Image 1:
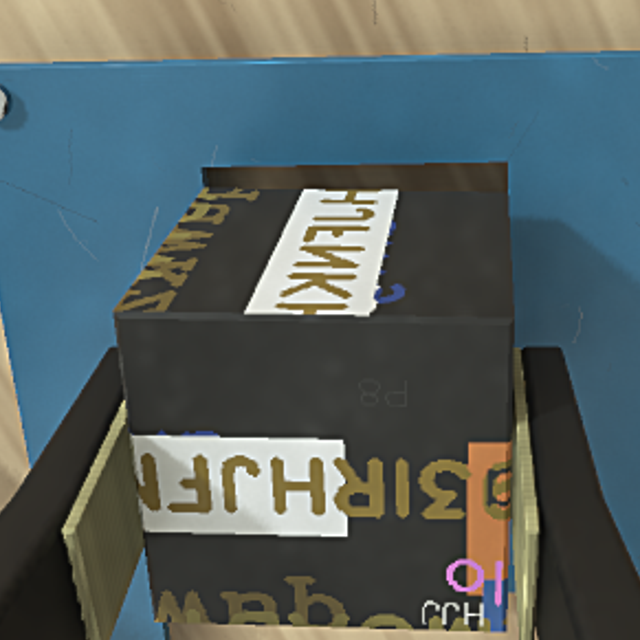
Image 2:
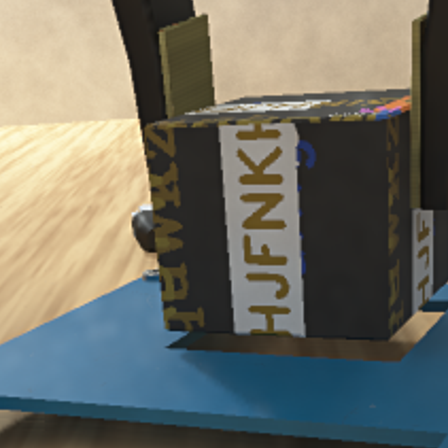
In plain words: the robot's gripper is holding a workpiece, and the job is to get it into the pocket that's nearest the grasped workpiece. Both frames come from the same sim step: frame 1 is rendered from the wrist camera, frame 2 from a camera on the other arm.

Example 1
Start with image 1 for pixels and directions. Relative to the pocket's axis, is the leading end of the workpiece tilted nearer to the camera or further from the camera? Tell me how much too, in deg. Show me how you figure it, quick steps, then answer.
Leading end at [360, 322]
30 mm back along its center line: [334, 430]
If it were straight, that would be at [337, 425]
The difference has a component of 5.6 px further from the camera
At about 6.06 px/mm, that's 5.6 / 6.06 = 0.9 mm
Its rear end leans asin(0.9 / 30) = 2° that way, so its leading end points nearer to the camera
Final answer: nearer, 2°
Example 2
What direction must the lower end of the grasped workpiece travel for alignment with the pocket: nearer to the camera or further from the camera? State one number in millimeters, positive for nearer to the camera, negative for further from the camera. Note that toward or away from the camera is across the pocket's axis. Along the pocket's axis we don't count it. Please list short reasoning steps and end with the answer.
Image 1: leading end at [360, 322], pocket at [362, 303]
Image 2: leading end at [314, 304], pocket at [316, 323]
Let g be the gap along the axis, d the offset away from image 1's camera, and s the offset to the right in image 1
s ≈ 0.5 mm
In image 1 it looks 3.3 mm out along the axis: 0.47 g + 0.88 d = 3.3
In image 2 it looks 4.1 mm out along the axis: 0.97 g - 0.21 d - 0.14 s = 4.1
Solving: g = 4.6 mm, d = 1.3 mm
Final answer: 1.3
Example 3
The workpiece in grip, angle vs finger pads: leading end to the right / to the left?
right
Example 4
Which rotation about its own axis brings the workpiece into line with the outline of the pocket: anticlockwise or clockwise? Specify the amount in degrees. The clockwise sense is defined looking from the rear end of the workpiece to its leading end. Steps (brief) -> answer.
Across its leading end, its midline runs from [221, 320] to [501, 325]
Matched to the pocket, that would run from [221, 323] to [501, 322]
So it's rolled about 1° clockwise
Final answer: anticlockwise, 1°
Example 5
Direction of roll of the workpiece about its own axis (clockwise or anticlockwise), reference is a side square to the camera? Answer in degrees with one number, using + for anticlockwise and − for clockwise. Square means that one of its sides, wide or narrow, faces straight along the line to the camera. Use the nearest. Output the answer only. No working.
14
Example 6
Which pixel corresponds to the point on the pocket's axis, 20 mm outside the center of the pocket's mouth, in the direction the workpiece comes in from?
[348, 363]
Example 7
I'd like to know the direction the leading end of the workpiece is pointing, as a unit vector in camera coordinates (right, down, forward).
[0.04, -0.34, 0.94]
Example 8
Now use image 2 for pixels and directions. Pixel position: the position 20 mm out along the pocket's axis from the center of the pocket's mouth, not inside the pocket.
[314, 232]
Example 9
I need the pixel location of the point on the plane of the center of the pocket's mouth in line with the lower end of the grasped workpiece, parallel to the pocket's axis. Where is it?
[314, 325]
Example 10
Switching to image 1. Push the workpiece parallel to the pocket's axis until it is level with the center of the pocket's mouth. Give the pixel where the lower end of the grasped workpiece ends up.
[363, 310]
